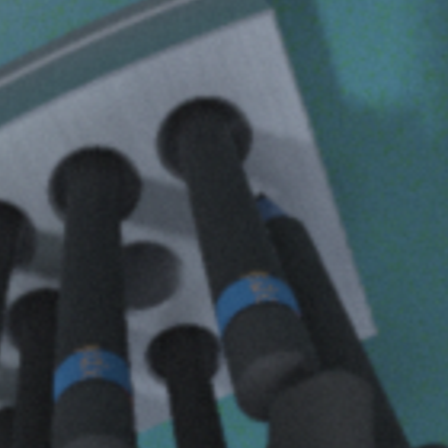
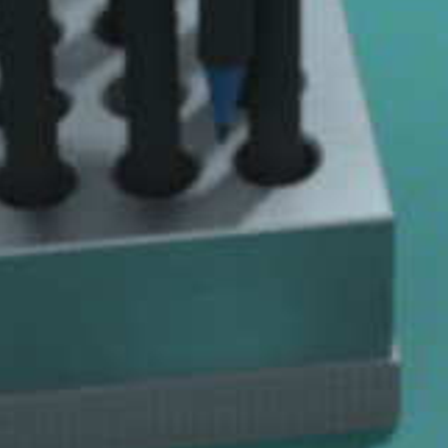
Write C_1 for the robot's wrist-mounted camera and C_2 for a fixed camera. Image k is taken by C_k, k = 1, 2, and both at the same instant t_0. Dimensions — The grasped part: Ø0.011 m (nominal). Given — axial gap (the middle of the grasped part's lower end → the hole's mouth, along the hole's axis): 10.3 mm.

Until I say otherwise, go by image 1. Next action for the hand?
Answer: Move the grasped part 28.3 mm left and 18.8 mm farther from the camera. Then push it straight in.
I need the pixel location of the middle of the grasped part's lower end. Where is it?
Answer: (260, 194)
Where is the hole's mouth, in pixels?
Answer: (141, 279)
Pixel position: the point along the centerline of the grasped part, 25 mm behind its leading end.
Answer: (282, 249)
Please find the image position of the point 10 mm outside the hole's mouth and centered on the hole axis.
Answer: (144, 302)
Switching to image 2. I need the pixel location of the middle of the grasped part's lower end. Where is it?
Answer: (222, 143)
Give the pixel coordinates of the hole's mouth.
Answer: (144, 91)
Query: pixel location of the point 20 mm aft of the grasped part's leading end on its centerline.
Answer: (224, 64)
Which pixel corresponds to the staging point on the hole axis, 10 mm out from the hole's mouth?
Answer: (142, 54)
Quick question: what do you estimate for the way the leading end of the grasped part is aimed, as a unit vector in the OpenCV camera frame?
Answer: [-0.04, 0.84, 0.54]
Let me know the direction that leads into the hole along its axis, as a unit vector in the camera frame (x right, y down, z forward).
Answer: [-0.01, 0.83, 0.55]
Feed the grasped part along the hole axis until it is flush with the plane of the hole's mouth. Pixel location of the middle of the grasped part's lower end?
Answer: (223, 182)
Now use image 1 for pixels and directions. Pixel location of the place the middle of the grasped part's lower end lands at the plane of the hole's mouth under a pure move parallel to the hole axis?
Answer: (252, 174)
